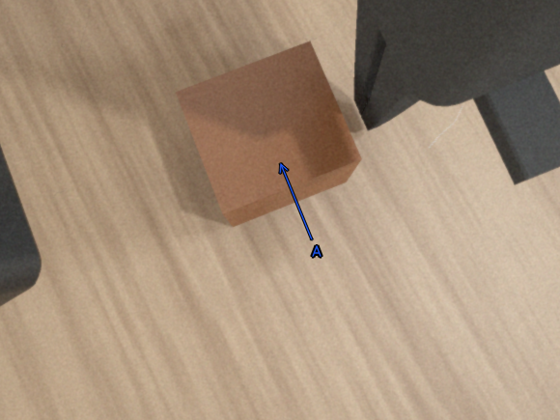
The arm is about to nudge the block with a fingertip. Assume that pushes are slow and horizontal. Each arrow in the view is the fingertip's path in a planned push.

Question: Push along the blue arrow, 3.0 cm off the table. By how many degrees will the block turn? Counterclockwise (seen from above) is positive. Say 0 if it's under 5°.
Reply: 0
